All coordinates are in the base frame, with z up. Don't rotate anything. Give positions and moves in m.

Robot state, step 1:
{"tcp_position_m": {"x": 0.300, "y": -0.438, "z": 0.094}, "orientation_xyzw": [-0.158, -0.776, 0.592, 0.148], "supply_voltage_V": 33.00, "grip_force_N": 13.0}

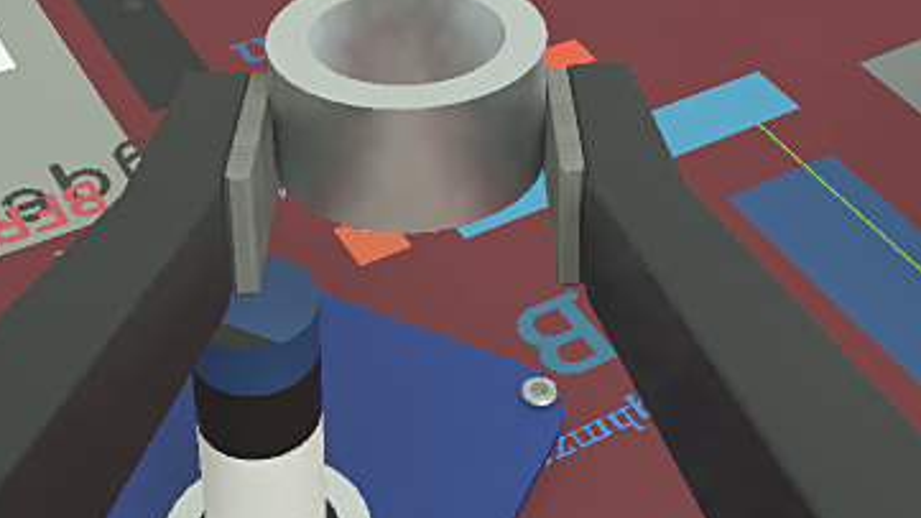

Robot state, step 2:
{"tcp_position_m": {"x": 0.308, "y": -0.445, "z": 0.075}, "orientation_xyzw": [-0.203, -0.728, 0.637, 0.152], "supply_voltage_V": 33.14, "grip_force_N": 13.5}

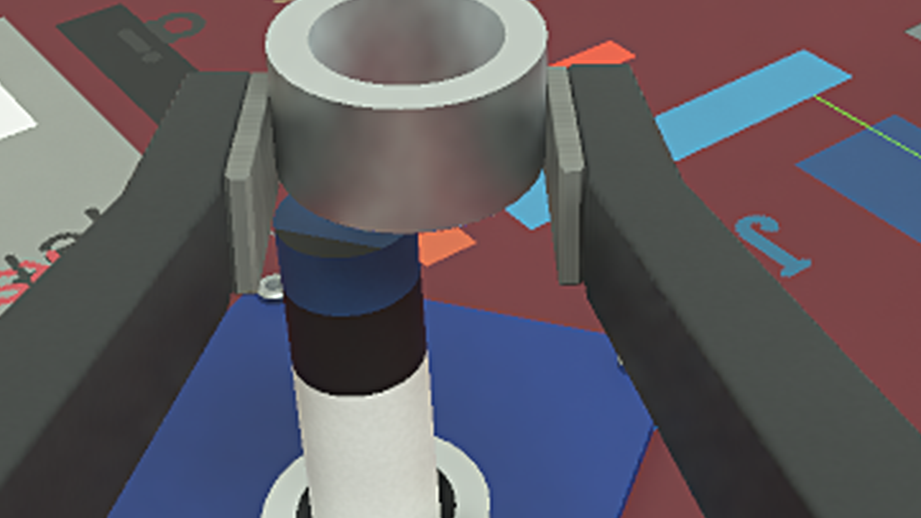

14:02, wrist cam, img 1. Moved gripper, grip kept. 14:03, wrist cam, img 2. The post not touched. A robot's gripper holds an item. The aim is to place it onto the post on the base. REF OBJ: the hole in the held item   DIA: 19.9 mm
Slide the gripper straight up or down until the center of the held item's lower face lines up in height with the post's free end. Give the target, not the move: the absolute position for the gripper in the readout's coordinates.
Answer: {"x": 0.308, "y": -0.445, "z": 0.064}
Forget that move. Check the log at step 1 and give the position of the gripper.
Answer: {"x": 0.300, "y": -0.438, "z": 0.094}
